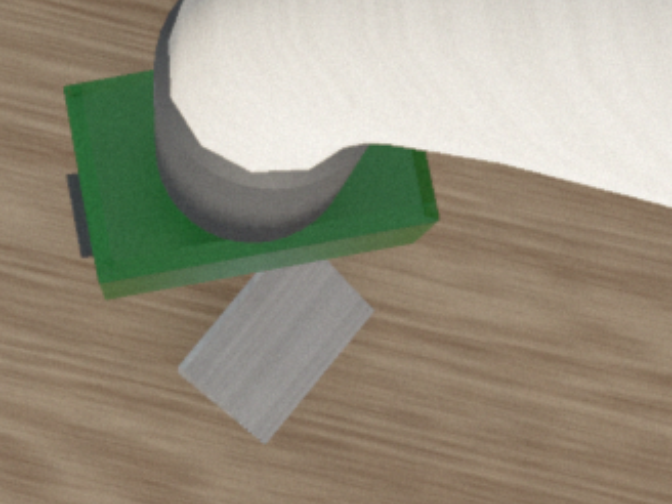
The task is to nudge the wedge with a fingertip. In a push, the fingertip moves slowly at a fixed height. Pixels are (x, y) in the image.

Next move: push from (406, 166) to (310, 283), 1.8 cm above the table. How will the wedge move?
It slides along with almost no turn.
